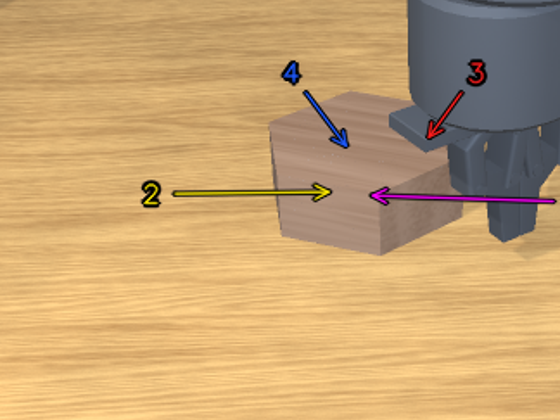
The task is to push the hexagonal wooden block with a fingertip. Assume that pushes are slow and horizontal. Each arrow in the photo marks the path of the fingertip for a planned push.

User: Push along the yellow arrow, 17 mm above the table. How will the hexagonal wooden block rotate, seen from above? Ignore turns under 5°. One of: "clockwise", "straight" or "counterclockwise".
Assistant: counterclockwise
